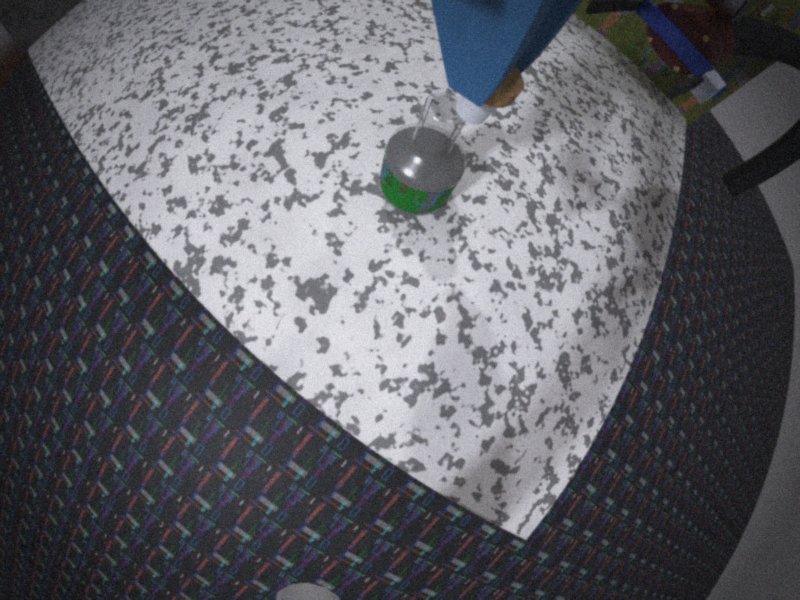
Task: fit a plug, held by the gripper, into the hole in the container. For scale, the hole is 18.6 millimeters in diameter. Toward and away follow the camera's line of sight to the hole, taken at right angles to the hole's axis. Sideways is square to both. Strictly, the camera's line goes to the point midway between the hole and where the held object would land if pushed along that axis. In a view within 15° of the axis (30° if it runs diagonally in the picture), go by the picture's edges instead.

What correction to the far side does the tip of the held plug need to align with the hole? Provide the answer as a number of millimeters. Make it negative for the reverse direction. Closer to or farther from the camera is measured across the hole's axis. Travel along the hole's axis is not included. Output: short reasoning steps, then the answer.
Bottom at (471, 111), hole at (447, 107)
Gap along the axis ≈ 12.6 mm
Pushed straight in, it lands at (462, 126)
Its miss has a component of 11.1 px to the near side
Scale that way ≈ 1.26 px/mm
Offset = 11.1 / 1.26 = 8.8 mm
Final answer: 8.8

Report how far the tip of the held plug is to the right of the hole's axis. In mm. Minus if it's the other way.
11.6

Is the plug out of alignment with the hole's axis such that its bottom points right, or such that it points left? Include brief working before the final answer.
Bottom at (471, 111)
10 mm back along its center line: (479, 99)
If it were straight, that would be at (478, 98)
The difference has a component of 1.5 px right
At about 2.17 px/mm, that's 1.5 / 2.17 = 0.7 mm
Its top leans asin(0.7 / 10) = 4° that way, so its bottom points left
Final answer: Left

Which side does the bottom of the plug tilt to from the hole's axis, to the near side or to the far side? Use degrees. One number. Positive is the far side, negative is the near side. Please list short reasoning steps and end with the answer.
If it were straight, the plug would be seen about 48° from end-on
It's seen about 45° from end-on
Its top leans 48 - 45 = 3° to the near side, so its bottom points to the far side
Final answer: 3
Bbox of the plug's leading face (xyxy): [455, 99, 485, 124]
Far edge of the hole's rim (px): (452, 97)
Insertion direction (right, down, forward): [-0.16, 0.17, 0.97]
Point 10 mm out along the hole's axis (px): (452, 95)
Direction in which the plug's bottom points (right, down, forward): [-0.20, 0.07, 0.98]
